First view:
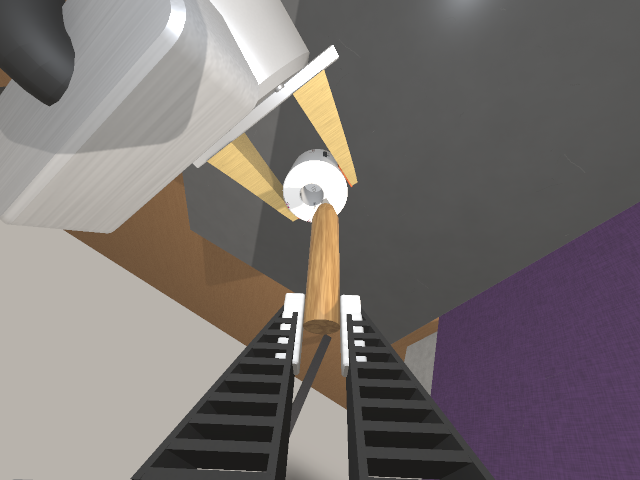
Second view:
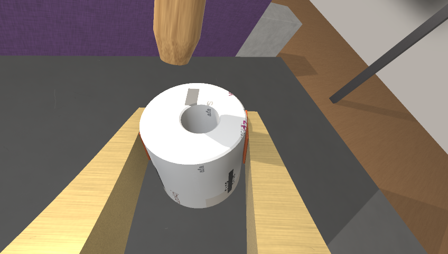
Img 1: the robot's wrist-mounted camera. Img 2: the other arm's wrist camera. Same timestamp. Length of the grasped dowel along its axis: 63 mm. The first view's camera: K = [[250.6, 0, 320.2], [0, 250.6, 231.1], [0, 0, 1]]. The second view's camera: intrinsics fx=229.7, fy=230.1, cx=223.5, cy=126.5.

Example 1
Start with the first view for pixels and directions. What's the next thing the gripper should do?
Tilt the grasped dowel's rear end 20° nearer to the camera, pivoting on its tip. Shift the grasped dowel 9 mm to the left. Then guide it straight in.
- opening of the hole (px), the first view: (311, 195)
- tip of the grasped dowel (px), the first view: (325, 209)
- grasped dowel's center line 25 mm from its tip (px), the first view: (324, 245)
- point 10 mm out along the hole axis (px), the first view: (310, 201)
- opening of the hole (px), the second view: (200, 117)
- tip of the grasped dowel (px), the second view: (174, 59)
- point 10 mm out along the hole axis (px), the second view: (197, 97)
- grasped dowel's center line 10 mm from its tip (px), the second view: (177, 25)
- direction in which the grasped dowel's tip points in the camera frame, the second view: [-0.22, 0.80, 0.56]
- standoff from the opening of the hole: 21 mm
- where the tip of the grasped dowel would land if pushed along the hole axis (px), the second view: (183, 106)
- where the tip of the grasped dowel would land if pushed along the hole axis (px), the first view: (326, 196)
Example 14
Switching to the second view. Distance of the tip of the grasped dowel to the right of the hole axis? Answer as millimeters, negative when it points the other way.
-6
